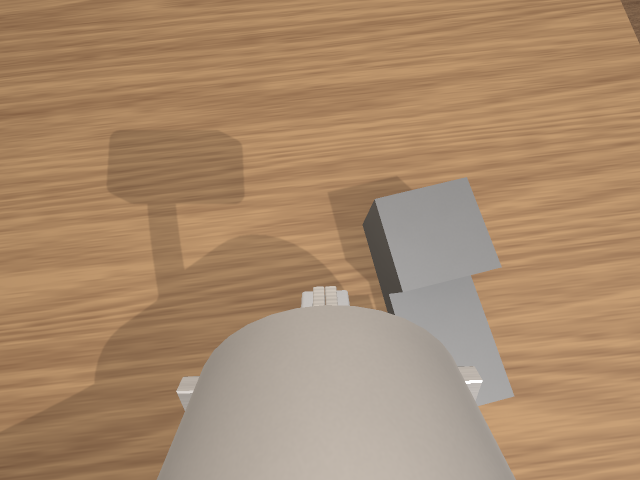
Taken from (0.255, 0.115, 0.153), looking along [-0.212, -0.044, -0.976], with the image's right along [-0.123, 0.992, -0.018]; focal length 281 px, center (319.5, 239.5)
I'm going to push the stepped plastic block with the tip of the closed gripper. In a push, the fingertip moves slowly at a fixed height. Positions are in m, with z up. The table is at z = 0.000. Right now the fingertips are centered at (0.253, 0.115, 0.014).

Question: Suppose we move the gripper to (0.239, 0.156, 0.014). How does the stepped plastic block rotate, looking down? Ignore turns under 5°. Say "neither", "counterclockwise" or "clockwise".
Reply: neither

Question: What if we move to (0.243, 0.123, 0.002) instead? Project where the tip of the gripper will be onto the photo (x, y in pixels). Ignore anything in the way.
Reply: (342, 281)
